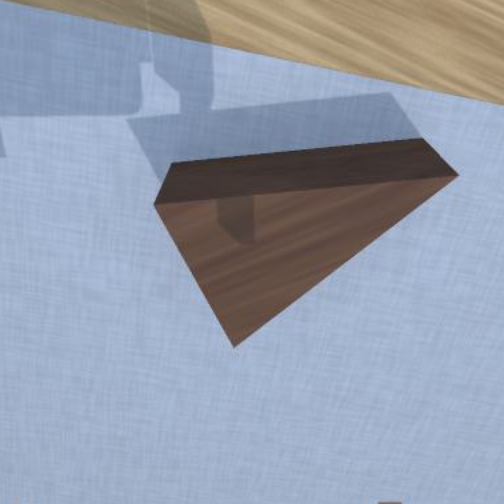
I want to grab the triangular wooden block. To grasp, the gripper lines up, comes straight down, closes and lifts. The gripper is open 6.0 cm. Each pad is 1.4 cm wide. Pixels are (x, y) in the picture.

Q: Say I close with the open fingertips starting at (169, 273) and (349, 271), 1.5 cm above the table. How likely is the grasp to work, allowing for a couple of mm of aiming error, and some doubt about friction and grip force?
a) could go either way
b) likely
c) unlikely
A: a
